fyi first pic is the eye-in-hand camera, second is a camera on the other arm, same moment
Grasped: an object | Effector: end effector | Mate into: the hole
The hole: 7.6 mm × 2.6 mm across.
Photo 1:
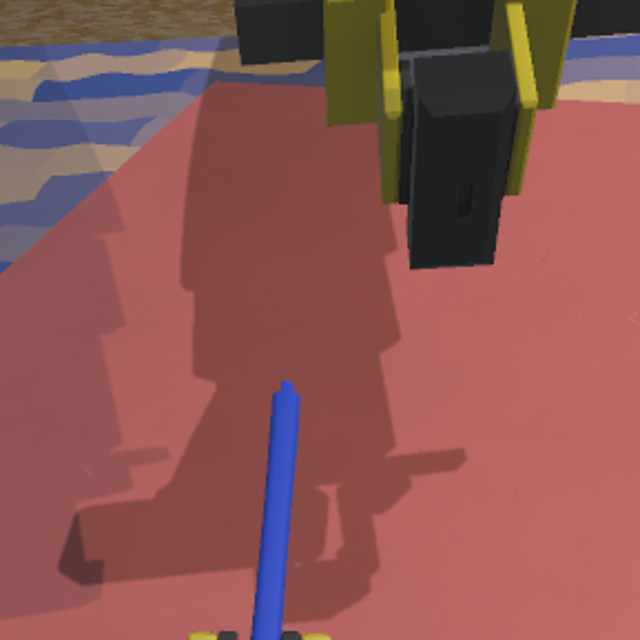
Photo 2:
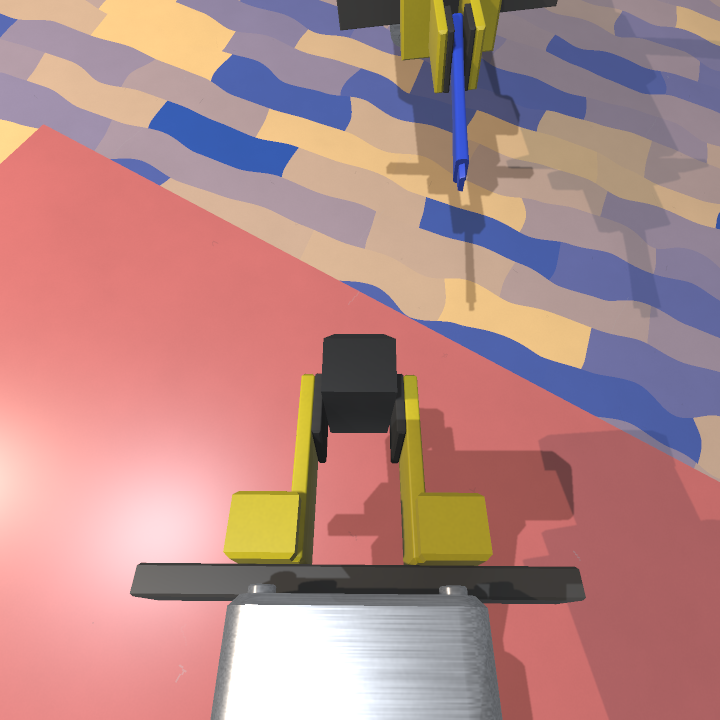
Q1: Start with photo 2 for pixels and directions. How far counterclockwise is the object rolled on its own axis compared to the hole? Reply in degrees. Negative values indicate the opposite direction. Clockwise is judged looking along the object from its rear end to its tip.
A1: -6

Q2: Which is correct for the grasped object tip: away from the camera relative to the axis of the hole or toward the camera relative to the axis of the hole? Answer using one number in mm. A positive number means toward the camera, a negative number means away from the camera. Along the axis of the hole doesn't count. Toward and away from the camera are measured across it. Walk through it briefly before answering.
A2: Photo 2: tip at [461, 184], hole at [355, 362]
Photo 1: tip at [287, 397], hole at [465, 202]
Let g be the gap along the axis, d the offset away from photo 2's camera, and s the offset to the right in photo 2
s ≈ 34.0 mm
In photo 2 it looks 57.2 mm out along the axis: 0.91 g - 0.4 d + 0.06 s = 57.2
In photo 1 it looks 20.8 mm out along the axis: 0.56 g + 0.77 d - 0.29 s = 20.8
Solving: g = 59.2 mm, d = -3.2 mm
Answer: +3.2

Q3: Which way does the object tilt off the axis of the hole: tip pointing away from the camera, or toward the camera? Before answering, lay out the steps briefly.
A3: Tip at [461, 184]
50 mm back along its center line: [457, 69]
If it were straight, that would be at [449, 82]
The difference has a component of 12.3 px toward the camera
At about 2.8 px/mm, that's 12.3 / 2.8 = 4.4 mm
Its rear end leans asin(4.4 / 50) = 5° that way, so its tip points away from the camera
Answer: Away

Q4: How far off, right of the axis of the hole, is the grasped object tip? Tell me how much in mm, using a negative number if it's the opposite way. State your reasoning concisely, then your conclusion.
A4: Tip at [461, 184], hole at [355, 362]
Gap along the axis ≈ 59.0 mm
Pushed straight in, it lands at [480, 351]
Its miss has a component of 125.6 px right
Scale that way ≈ 3.69 px/mm
Offset = 125.6 / 3.69 = 34.0 mm
Answer: +34.0

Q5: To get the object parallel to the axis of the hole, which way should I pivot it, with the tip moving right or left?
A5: Right

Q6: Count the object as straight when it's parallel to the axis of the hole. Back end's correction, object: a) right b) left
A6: b
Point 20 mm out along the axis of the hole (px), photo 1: [475, 267]
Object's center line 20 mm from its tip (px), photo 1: [279, 487]
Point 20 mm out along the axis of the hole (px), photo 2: [356, 301]
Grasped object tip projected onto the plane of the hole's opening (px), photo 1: [290, 175]

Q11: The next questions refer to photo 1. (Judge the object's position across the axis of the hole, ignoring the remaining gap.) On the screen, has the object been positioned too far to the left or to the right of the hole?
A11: It has been positioned too far to the left.

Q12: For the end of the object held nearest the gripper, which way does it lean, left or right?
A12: left

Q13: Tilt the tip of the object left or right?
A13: Left
